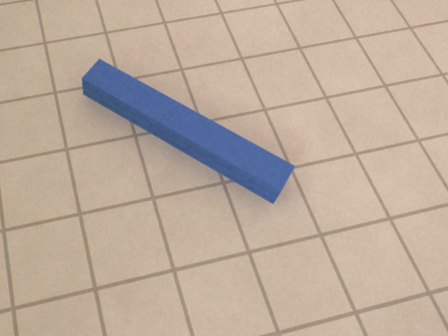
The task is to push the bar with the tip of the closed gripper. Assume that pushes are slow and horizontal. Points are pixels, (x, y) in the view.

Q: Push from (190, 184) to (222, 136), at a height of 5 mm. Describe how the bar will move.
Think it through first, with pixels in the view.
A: In the view, it goes mostly up.
The center of mass is at (182, 127). Projected to the push's height, it's at (181, 131).
The push's line passes right of the center of mass.
Pushing up, right of the center of mass, turns it counterclockwise.
Answer: It slides, and turns counterclockwise by about 25° (seen from above).
